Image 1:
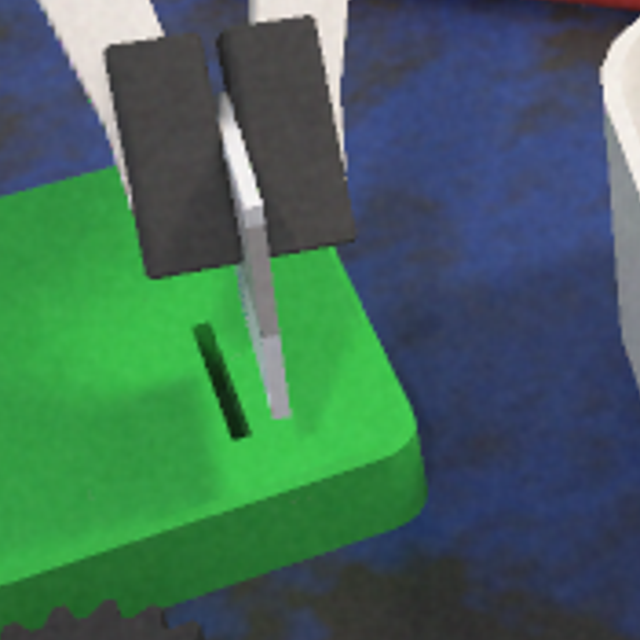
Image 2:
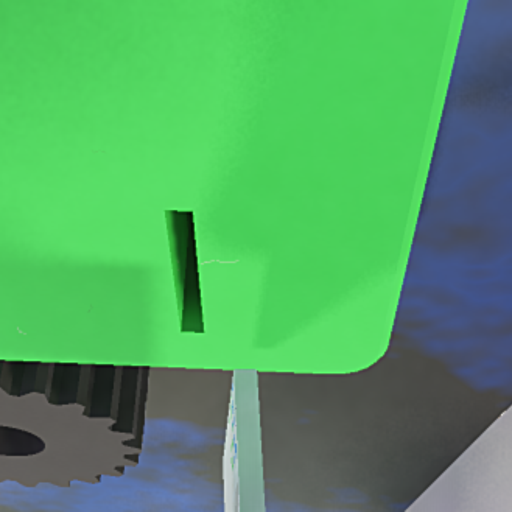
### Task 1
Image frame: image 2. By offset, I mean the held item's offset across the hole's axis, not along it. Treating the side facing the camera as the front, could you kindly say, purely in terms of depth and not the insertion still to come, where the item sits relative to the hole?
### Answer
Behind it
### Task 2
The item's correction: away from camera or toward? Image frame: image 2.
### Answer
Toward the camera.
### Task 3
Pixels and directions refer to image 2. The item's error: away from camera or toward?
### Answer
Away from the camera.
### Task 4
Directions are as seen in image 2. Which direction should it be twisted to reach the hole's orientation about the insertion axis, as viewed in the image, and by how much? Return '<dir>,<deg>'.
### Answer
counterclockwise,4
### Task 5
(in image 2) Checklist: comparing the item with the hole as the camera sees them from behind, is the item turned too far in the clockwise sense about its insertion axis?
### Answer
Yes
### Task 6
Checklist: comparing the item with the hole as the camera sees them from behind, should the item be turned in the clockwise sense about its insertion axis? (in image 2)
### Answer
No
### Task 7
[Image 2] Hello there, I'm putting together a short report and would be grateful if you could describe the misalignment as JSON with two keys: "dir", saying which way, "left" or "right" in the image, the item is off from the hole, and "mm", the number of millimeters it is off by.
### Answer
{"dir": "right", "mm": 5.9}
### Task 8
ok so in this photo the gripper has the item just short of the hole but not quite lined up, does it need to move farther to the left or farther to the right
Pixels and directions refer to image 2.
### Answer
farther to the left
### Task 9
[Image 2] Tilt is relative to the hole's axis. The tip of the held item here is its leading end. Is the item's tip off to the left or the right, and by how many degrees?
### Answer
The left, 4°
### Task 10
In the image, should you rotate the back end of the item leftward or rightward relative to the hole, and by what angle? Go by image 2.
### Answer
Leftward, 4°
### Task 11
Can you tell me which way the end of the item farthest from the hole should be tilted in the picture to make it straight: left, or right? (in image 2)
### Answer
Left
